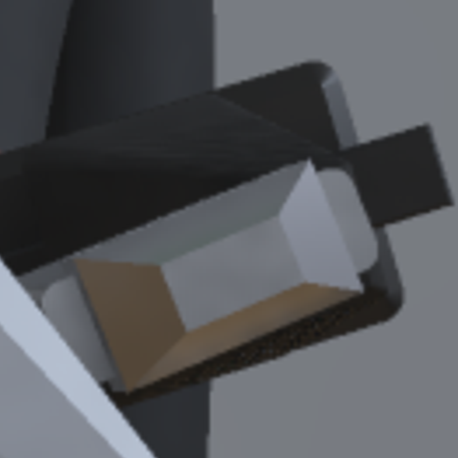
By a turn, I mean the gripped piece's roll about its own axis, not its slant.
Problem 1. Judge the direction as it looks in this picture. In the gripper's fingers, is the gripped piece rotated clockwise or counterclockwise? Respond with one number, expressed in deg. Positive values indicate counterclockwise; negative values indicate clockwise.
+5

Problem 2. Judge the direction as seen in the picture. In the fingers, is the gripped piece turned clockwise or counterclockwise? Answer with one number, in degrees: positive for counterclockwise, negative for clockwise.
+5
